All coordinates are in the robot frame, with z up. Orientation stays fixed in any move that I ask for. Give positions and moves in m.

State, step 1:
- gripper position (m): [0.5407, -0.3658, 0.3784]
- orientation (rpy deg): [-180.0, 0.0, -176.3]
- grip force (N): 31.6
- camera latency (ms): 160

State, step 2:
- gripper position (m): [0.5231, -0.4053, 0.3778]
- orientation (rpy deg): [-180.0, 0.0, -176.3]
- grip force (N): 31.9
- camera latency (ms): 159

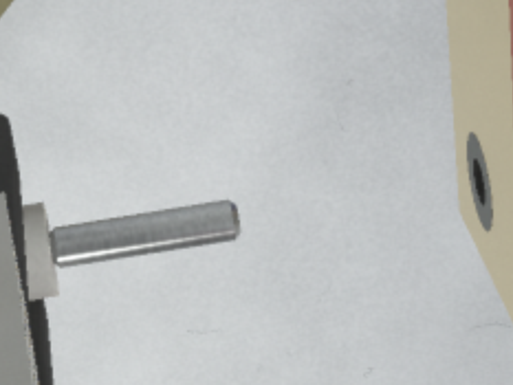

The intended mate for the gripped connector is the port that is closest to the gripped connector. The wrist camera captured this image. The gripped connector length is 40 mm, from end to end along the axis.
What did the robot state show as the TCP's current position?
[0.5231, -0.4053, 0.3778]
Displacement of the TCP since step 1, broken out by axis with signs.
[-0.0176, -0.0395, -0.0006]
